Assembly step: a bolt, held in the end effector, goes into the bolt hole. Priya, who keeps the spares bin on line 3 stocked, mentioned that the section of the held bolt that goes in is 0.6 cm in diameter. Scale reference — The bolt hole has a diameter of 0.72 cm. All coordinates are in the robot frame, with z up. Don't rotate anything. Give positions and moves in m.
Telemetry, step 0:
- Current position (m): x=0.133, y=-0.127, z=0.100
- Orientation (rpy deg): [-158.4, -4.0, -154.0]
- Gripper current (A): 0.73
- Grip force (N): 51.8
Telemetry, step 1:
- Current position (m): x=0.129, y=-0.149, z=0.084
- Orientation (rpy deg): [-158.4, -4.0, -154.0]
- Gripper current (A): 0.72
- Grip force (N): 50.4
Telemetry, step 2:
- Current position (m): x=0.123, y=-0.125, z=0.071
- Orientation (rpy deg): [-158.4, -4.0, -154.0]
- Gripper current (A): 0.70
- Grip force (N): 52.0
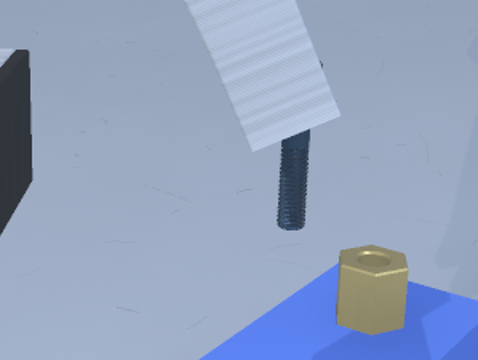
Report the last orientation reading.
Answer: [-158.4, -4.0, -154.0]
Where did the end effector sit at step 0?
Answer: x=0.133, y=-0.127, z=0.100
